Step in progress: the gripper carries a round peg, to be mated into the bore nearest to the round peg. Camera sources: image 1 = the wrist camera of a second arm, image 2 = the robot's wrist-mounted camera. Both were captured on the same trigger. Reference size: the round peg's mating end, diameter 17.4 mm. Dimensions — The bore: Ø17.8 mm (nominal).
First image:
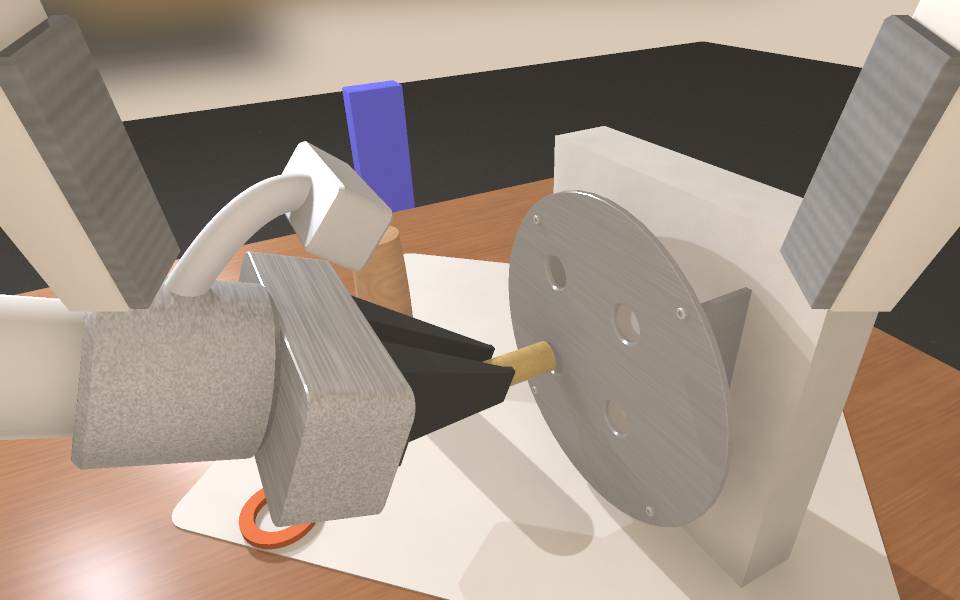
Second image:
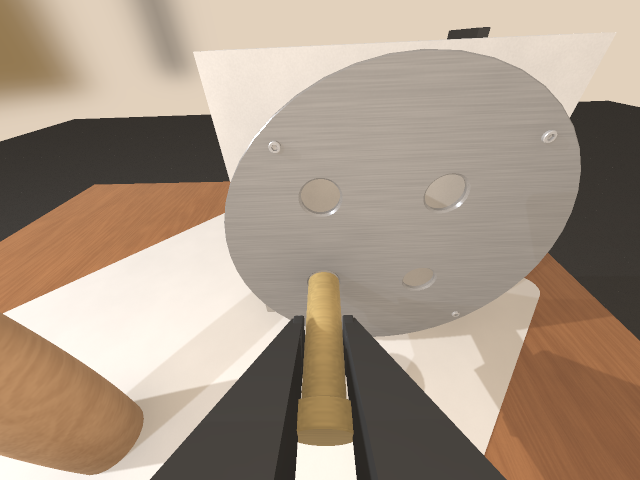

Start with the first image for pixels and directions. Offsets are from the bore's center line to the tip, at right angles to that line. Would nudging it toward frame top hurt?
Yes

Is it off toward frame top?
Yes

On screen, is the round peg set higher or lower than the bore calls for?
higher

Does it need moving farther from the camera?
Yes.

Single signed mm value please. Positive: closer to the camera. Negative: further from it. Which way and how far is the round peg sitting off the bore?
2.5
